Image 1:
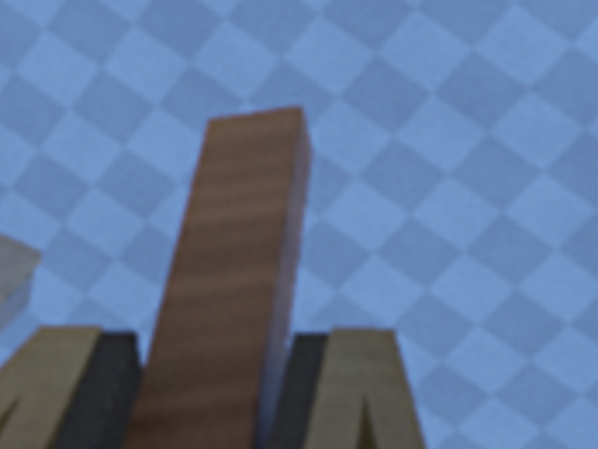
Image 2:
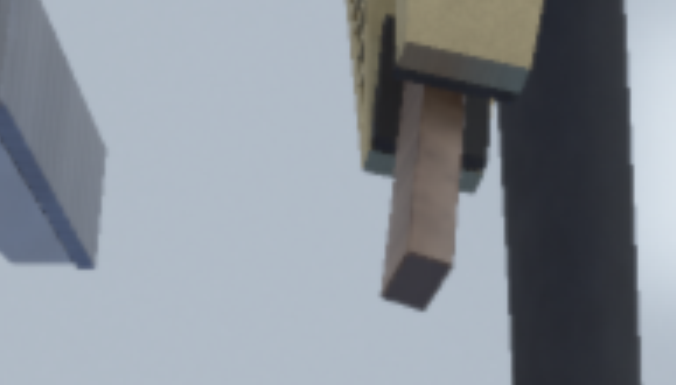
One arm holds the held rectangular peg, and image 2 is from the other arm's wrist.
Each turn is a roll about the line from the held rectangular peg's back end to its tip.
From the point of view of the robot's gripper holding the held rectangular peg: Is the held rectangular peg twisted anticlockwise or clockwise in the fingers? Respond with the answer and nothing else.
Anticlockwise
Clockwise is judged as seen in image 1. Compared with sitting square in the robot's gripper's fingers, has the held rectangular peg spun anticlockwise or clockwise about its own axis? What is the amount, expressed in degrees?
7.4° anticlockwise
